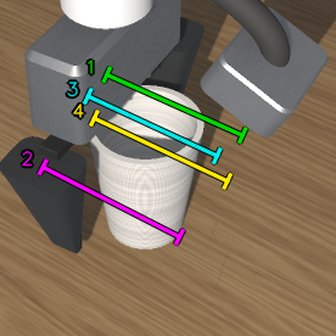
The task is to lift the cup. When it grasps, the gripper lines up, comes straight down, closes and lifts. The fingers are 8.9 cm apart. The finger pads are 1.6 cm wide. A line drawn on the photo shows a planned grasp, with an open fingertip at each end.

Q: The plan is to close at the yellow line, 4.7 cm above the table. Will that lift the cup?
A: Yes.
